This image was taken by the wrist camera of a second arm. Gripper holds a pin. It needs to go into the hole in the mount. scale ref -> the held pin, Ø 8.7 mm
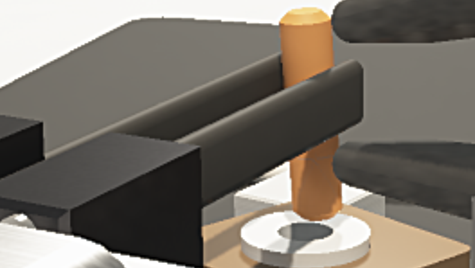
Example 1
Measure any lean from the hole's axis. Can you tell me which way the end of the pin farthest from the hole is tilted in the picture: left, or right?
Left

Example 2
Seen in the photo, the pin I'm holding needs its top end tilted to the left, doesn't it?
No
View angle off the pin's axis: 72 deg

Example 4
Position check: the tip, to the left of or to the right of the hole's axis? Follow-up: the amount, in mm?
Right, 2.2 mm
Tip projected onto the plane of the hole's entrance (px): (318, 226)
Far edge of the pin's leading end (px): (318, 211)

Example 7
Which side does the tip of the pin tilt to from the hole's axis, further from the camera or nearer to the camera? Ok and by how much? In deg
Nearer, 1 deg
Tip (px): (318, 216)
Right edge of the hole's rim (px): (333, 231)
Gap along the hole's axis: 1.9 mm
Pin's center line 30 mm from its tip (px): (306, 45)
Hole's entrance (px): (305, 231)
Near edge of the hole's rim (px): (305, 241)

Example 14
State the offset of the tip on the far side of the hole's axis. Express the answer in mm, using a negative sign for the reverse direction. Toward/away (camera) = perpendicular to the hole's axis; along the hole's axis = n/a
2.4
